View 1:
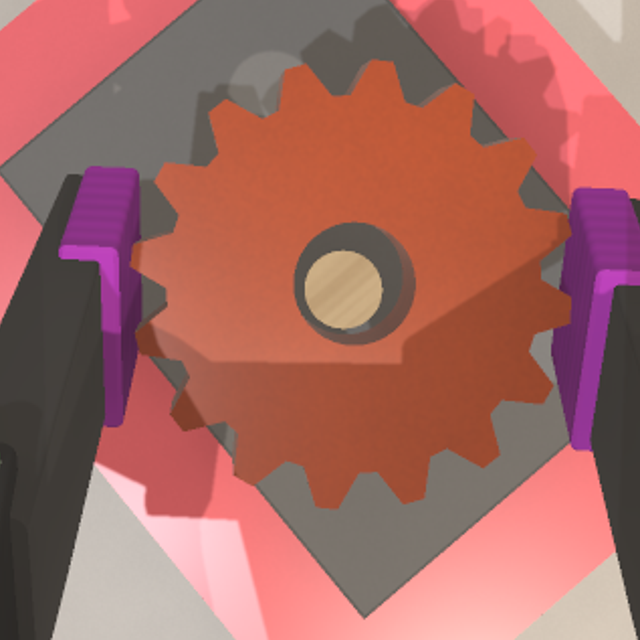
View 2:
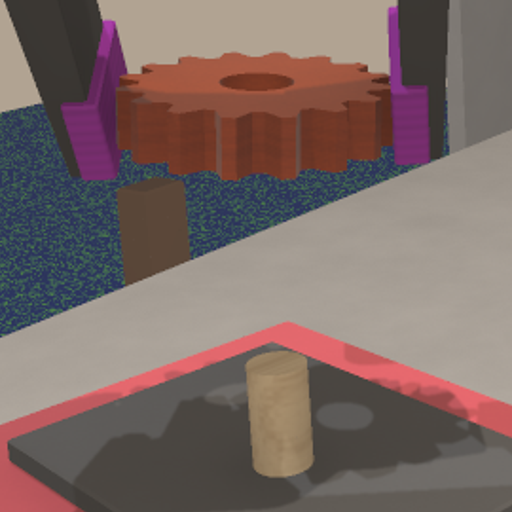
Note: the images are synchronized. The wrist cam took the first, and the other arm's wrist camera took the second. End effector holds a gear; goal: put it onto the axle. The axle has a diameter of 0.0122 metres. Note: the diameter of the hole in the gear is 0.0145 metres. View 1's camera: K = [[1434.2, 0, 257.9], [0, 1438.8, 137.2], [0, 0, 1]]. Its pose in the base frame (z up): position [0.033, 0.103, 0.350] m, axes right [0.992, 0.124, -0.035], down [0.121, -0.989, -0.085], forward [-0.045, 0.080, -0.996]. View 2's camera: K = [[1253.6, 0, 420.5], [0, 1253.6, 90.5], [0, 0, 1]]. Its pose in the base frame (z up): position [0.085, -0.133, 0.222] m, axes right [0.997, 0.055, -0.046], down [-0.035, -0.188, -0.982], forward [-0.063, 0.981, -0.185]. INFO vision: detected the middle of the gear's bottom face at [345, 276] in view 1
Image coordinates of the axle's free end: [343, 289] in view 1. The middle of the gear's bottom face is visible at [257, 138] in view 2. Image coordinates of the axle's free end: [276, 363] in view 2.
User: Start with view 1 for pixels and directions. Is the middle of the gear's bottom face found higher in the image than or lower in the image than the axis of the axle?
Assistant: Higher
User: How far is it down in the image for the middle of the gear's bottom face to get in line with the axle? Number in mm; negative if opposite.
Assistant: 3
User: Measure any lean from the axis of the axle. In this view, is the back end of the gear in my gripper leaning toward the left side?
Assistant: No
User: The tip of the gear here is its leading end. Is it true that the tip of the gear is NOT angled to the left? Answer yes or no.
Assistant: no
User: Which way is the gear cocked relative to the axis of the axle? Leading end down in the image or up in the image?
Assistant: Up
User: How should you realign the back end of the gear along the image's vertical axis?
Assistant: Tilt it up
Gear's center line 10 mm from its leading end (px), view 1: [353, 282]
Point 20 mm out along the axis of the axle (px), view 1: [346, 292]
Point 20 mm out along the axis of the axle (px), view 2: [269, 266]
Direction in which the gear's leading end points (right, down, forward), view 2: [-0.03, 0.97, 0.24]
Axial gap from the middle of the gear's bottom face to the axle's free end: 45 mm
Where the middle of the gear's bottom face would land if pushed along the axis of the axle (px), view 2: [272, 358]
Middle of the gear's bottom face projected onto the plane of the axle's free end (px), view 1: [338, 273]
